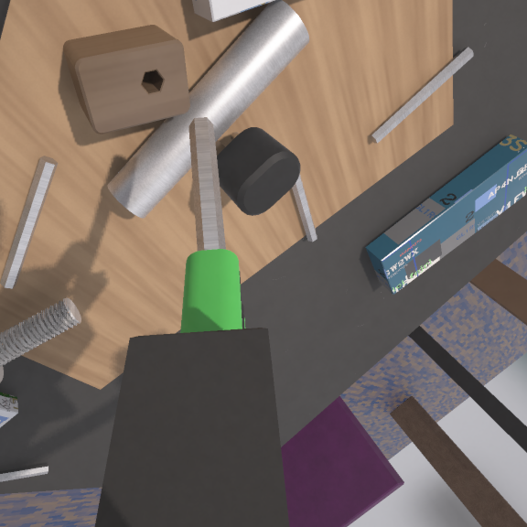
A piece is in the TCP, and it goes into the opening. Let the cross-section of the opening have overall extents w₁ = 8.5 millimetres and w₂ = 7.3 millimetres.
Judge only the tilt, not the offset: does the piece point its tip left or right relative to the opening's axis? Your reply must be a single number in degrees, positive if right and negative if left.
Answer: +17
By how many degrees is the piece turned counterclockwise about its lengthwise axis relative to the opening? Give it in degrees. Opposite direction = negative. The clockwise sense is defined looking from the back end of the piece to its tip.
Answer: +3
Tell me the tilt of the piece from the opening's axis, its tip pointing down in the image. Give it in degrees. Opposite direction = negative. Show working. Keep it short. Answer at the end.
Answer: Tip at [201, 125]
30 mm back along its center line: [208, 214]
If it were straight, that would be at [248, 171]
The difference has a component of 43.4 px down in the image
At about 3.44 px/mm, that's 43.4 / 3.44 = 12.6 mm
Its back end leans asin(12.6 / 30) = 25° that way, so its tip points up in the image
=> -25
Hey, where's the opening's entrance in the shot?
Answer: [152, 82]
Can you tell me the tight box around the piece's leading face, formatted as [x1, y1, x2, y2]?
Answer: [189, 117, 212, 133]
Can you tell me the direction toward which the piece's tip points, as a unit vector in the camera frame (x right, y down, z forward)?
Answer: [-0.08, -0.92, 0.38]
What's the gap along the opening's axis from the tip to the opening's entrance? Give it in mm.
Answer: 42.9 mm
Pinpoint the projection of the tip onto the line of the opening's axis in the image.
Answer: [197, 126]
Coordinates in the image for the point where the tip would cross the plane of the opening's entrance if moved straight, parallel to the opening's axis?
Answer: [155, 81]
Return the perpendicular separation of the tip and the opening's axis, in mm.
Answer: 1.1 mm
